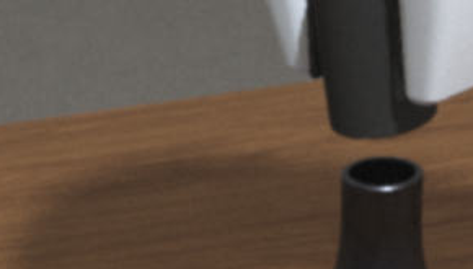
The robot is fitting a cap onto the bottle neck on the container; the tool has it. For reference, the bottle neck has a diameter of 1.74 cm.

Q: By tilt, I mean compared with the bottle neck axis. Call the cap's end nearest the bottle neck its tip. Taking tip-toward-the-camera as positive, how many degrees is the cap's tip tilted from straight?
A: -2 degrees
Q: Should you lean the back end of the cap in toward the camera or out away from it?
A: away
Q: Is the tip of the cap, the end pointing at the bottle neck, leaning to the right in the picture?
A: Yes
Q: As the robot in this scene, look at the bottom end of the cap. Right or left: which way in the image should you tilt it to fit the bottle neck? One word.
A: left
